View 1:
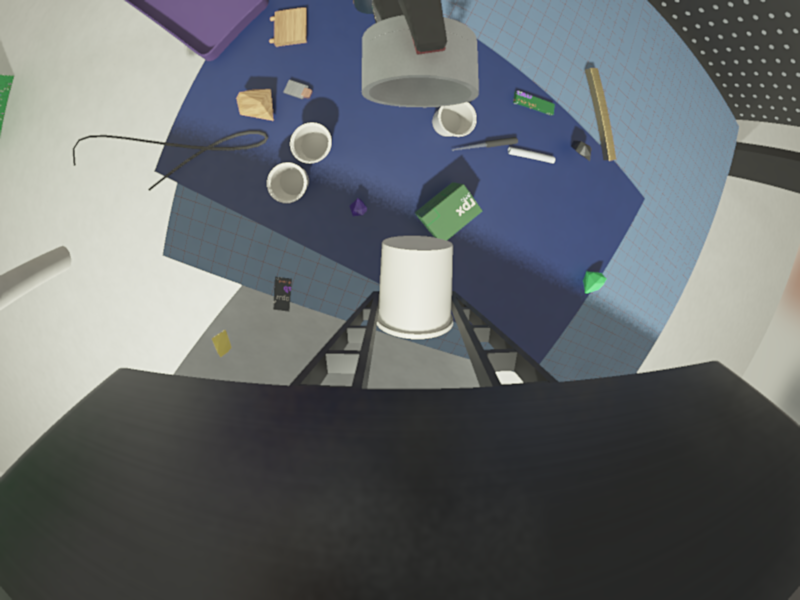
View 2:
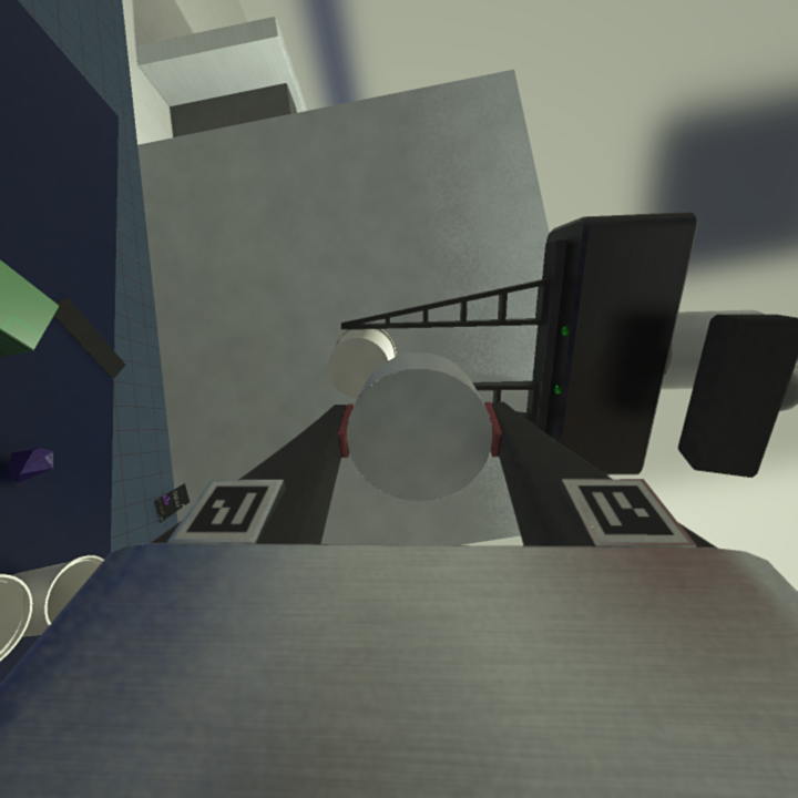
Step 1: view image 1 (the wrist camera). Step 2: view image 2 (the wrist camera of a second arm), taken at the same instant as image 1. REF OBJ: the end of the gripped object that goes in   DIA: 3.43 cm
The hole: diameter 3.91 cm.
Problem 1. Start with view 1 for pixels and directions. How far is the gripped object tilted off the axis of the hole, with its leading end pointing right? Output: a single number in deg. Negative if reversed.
1
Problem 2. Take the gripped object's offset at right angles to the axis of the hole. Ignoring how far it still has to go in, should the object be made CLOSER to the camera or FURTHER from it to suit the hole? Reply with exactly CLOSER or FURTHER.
CLOSER
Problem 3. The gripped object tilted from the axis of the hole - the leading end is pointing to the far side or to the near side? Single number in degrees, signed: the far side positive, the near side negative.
-3
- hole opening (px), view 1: [420, 93]
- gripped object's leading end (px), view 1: [417, 242]
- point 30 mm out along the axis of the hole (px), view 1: [420, 167]
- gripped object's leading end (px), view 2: [358, 369]
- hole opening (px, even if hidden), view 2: [418, 411]
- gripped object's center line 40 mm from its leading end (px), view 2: [365, 355]
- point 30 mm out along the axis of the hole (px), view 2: [418, 387]
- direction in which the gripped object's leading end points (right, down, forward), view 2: [0.01, 0.30, -0.95]
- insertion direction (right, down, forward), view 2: [-0.05, 0.32, -0.95]
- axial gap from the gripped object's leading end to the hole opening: 65 mm
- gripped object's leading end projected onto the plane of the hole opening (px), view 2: [331, 410]
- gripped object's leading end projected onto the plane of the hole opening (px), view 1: [418, 112]
